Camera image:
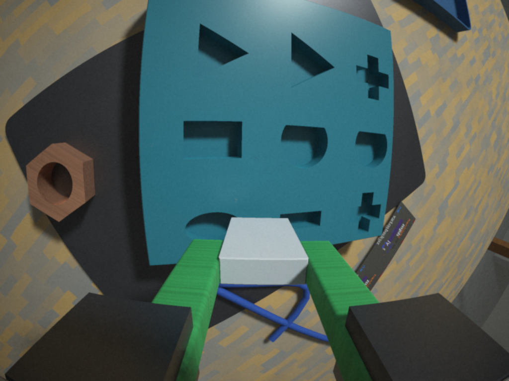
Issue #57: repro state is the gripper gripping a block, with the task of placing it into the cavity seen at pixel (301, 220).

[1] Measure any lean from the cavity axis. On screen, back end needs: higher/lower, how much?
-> Lower, 4.0°
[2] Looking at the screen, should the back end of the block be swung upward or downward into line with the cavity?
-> downward
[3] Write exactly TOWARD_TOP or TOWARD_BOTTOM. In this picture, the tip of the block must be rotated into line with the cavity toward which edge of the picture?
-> TOWARD_TOP
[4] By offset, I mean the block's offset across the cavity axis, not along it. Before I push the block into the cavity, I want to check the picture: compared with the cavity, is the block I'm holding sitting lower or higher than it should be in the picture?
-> higher
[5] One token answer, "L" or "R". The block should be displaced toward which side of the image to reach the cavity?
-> R
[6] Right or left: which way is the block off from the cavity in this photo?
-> It's off to the left.
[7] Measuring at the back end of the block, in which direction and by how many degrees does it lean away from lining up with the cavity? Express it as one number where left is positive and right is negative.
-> +17.4°
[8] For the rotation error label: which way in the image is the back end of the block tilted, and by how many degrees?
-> Left, 17.4°
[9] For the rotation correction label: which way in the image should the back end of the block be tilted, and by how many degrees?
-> Right, 17.4°
